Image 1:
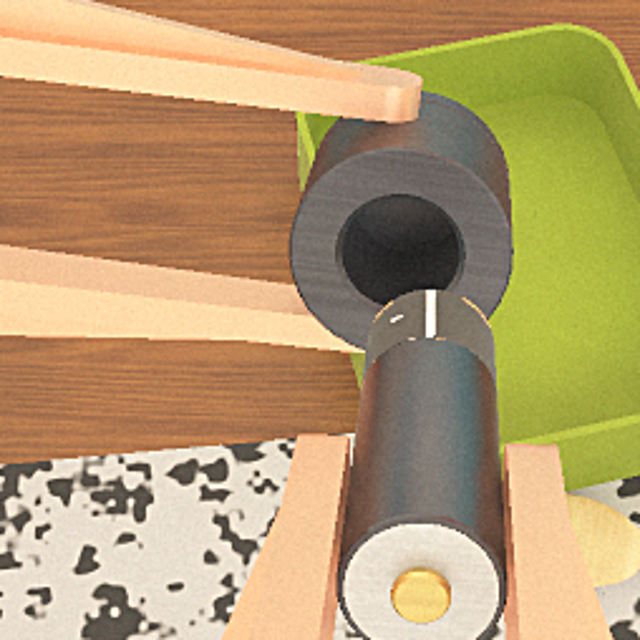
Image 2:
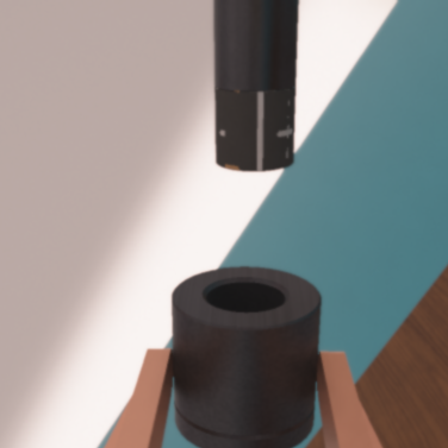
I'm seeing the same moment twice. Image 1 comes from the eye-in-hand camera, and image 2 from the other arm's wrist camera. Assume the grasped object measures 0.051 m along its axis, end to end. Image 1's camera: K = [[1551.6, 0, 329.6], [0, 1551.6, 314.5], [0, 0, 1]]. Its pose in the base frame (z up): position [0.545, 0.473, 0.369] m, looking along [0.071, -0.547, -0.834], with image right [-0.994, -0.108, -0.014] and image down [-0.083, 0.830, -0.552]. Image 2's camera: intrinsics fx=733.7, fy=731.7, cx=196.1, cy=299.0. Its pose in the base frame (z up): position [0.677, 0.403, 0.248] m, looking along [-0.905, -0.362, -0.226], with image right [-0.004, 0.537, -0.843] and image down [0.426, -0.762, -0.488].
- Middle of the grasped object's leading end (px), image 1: (430, 347)
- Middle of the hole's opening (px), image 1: (400, 256)
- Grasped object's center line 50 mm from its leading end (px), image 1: (421, 591)
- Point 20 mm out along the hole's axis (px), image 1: (391, 318)
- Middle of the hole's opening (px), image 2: (245, 293)
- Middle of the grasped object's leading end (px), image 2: (254, 163)
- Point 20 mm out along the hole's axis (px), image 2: (247, 191)
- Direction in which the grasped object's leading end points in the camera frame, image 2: [0.02, 0.91, 0.41]
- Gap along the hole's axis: 23.8 mm
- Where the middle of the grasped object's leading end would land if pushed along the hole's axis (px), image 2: (252, 283)
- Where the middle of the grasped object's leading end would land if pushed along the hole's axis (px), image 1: (436, 270)
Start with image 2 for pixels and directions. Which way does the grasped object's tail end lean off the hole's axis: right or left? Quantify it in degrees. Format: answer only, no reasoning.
0 deg
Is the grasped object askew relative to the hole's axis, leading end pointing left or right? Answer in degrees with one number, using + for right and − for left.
0
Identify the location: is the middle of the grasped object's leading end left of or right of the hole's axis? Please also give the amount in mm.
Right, 1.2 mm
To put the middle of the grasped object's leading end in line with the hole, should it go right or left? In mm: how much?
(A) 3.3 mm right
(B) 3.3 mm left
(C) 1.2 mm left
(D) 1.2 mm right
C
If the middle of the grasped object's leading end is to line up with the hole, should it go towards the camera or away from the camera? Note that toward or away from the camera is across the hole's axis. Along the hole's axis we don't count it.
Towards
